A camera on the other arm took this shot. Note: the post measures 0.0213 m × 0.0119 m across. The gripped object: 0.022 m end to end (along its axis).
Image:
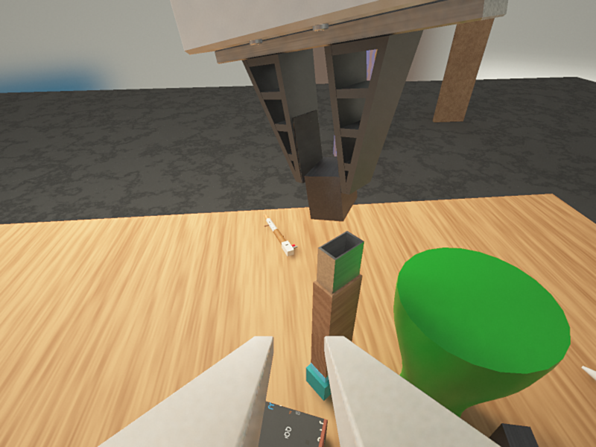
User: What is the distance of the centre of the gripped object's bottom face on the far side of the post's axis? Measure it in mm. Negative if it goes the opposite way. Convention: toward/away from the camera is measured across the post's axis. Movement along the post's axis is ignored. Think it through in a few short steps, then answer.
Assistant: Leading end at (335, 208), post at (341, 244)
Gap along the axis ≈ 14.9 mm
Pushed straight on, it lands at (333, 231)
Its miss has a component of 11.8 px away from the camera
Scale that way ≈ 1.22 px/mm
Offset = 11.8 / 1.22 = 9.7 mm
Answer: 9.7
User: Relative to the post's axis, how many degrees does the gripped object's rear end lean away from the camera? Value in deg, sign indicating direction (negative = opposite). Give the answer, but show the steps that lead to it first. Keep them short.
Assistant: Leading end at (335, 208)
20 mm back along its center line: (331, 170)
If it were straight, that would be at (337, 172)
The difference has a component of 2.1 px away from the camera
At about 0.99 px/mm, that's 2.1 / 0.99 = 2.1 mm
Its rear end leans asin(2.1 / 20) = 6° that way, so its leading end points toward the camera
Answer: 6
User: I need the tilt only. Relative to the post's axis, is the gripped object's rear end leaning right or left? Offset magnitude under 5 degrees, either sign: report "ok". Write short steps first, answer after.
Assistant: Leading end at (335, 208)
20 mm back along its center line: (331, 170)
If it were straight, that would be at (337, 172)
The difference has a component of 6.8 px left
At about 2.17 px/mm, that's 6.8 / 2.17 = 3.1 mm
Its rear end leans asin(3.1 / 20) = 9° that way, so its leading end points right
Answer: left
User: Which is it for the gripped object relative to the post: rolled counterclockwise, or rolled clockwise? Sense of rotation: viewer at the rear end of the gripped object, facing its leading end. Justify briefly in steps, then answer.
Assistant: Across its leading end, its midline runs from (319, 207) to (350, 209)
Matched to the post, that would run from (323, 204) to (347, 212)
So it's rolled about 27° counterclockwise
Answer: counterclockwise
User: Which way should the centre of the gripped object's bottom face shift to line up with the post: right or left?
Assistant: right
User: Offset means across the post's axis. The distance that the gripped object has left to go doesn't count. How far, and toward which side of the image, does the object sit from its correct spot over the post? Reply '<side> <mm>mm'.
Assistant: left 4.7mm
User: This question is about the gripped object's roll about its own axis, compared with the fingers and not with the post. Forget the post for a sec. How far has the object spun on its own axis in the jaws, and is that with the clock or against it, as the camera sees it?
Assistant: 23 degrees against the clock
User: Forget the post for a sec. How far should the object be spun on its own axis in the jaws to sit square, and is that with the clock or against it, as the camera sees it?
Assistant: 23 degrees with the clock
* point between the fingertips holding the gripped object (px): (331, 181)
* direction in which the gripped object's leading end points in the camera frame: [0.15, 0.87, 0.48]
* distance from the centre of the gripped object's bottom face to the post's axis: 10.7 mm
